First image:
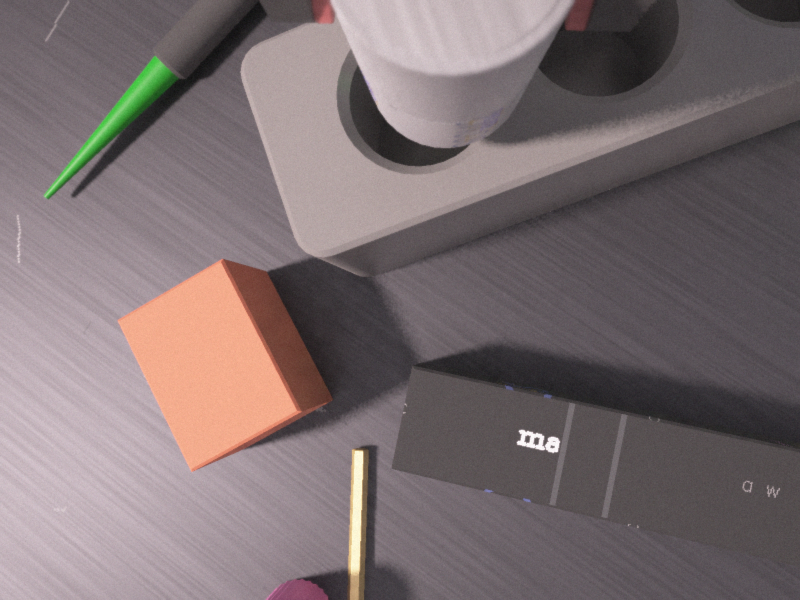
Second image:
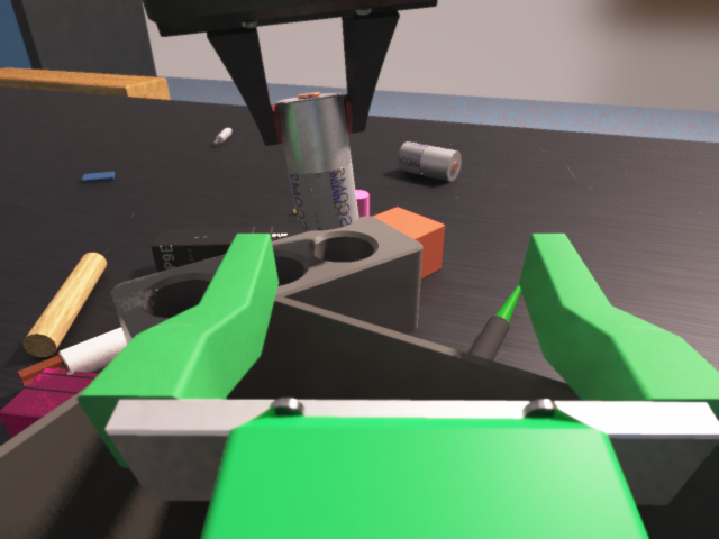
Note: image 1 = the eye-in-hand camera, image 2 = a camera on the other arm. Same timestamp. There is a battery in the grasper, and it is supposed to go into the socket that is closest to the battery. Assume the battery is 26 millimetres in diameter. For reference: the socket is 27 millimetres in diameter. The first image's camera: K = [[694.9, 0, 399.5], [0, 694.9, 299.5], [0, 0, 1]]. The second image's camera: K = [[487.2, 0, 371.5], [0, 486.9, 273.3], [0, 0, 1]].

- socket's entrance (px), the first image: [418, 91]
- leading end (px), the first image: [446, 68]
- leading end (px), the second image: [328, 220]
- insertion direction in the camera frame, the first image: [0.14, 0.05, 0.99]
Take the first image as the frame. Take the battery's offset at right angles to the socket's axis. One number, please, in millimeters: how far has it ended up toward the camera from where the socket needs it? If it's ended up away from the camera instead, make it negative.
+2.3 mm
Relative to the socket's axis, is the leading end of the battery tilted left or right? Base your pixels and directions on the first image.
left
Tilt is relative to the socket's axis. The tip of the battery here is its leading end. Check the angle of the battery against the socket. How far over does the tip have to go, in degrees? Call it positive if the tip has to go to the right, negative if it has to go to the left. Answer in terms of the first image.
+3°
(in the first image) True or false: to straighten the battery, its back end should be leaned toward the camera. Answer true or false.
false
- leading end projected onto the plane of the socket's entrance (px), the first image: [451, 94]
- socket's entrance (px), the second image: [343, 245]
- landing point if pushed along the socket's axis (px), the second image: [329, 246]
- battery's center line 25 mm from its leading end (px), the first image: [449, 18]
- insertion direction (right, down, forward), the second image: [-0.01, 0.87, 0.50]
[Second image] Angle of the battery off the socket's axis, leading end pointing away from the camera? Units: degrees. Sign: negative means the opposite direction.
-6
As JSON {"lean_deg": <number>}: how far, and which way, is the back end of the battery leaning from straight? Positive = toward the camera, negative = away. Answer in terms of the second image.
{"lean_deg": -6}
